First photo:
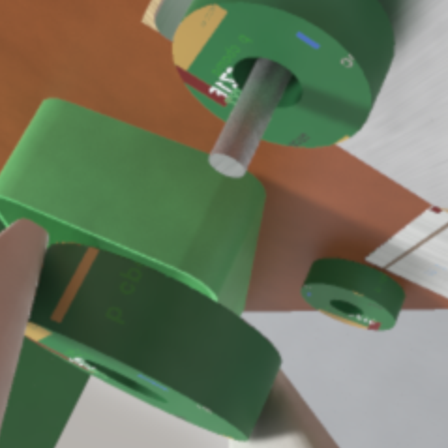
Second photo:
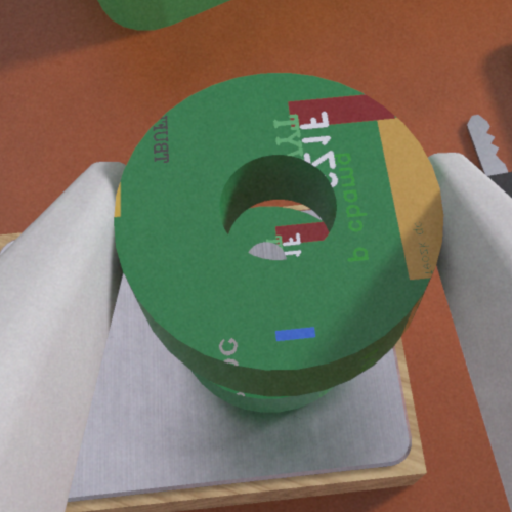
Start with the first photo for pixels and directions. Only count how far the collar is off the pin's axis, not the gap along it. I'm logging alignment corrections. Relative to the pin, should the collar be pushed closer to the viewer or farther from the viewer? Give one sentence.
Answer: It should be pushed farther from the viewer.

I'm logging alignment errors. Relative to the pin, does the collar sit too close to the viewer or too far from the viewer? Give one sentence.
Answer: It sits too close to the viewer.

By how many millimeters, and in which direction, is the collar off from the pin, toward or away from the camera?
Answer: 12.9 mm toward the camera

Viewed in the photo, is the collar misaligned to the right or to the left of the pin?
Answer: Right
